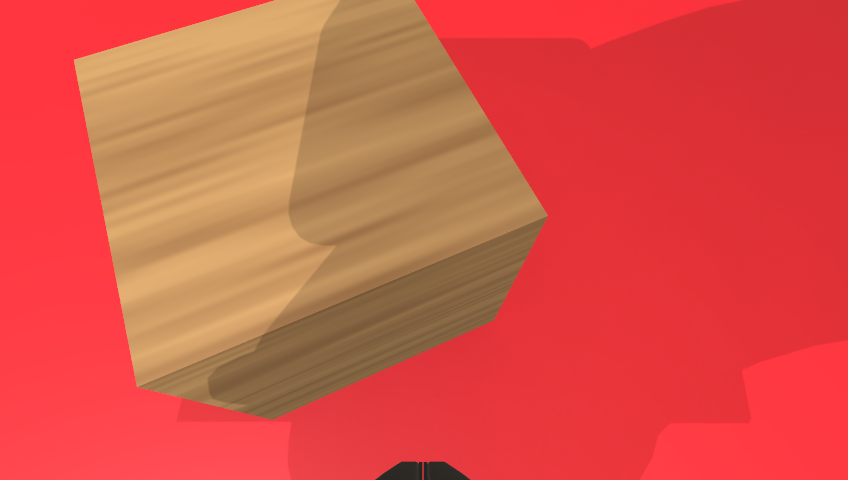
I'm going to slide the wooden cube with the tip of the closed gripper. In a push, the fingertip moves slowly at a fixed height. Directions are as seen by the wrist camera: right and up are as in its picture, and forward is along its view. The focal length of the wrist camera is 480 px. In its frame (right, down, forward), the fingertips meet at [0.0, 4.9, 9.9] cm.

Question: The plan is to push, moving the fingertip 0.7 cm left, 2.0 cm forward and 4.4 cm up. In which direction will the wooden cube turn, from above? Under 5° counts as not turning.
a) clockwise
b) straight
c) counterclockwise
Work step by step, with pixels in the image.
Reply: The push goes from [423, 475] to [394, 260].
In the image, it goes mostly up.
The center of mass is at [326, 216]. Projected to the push's height, it's at [340, 250].
The push's line passes right of the center of mass.
Pushing up, right of the center of mass, turns it counterclockwise.
Answer: c

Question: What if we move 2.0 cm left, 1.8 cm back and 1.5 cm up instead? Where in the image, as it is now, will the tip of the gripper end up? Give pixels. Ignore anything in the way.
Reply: [305, 436]

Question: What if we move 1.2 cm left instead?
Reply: [366, 474]
